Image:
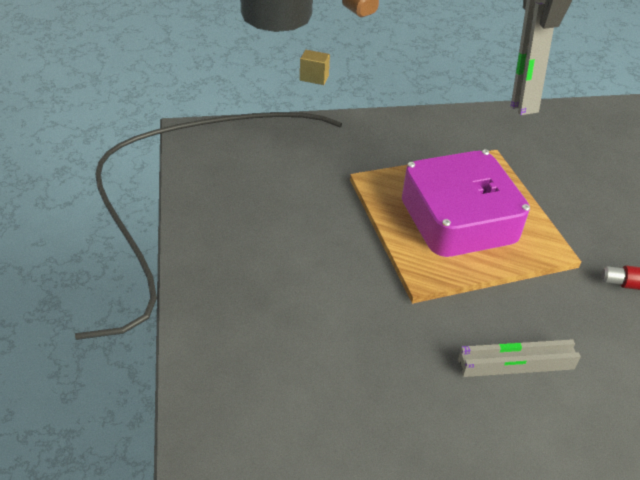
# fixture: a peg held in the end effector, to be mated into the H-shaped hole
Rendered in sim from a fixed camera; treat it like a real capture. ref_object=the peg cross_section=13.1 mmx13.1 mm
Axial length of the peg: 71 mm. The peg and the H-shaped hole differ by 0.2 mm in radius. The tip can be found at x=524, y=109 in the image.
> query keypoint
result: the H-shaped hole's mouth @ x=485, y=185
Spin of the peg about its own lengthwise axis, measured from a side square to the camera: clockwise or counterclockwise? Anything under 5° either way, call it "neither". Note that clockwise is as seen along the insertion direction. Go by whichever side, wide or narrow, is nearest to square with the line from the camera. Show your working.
Across its tip, its midline runs from x=515, y=110 to x=533, y=108
Square to the camera, that would run from x=514, y=108 to x=534, y=110
So it's rolled about 34° counterclockwise
Final answer: counterclockwise

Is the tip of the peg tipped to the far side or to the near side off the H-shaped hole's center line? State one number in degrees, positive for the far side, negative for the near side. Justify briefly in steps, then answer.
If it were straight, the peg would be seen about 57° from end-on
It's seen about 65° from end-on
Its tail end leans 65 - 57 = 8° to the far side, so its tip points to the near side
Final answer: -8

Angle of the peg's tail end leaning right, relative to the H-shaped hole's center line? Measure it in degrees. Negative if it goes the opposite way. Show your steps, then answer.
Tip at x=524, y=109
50 mm back along its center line: x=536, y=34
If it were straight, that would be at x=544, y=40
The difference has a component of 8.8 px left
At about 1.69 px/mm, that's 8.8 / 1.69 = 5.2 mm
Its tail end leans asin(5.2 / 50) = 6° that way, so its tip points right
Final answer: -6

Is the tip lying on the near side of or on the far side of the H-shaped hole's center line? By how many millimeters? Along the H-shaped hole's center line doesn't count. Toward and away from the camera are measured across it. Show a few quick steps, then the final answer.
Tip at x=524, y=109, H-shaped hole at x=485, y=185
Gap along the axis ≈ 64.3 mm
Pushed straight in, it lands at x=502, y=184
Its miss has a component of 5.5 px to the far side
Scale that way ≈ 0.89 px/mm
Offset = 5.5 / 0.89 = 6.2 mm
Final answer: far side, 6.2 mm

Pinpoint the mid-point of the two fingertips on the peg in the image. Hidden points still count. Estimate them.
x=540, y=17

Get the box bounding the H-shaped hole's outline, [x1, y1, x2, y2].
[474, 178, 497, 193]

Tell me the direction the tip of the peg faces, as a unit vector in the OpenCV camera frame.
[0.01, 0.81, 0.58]
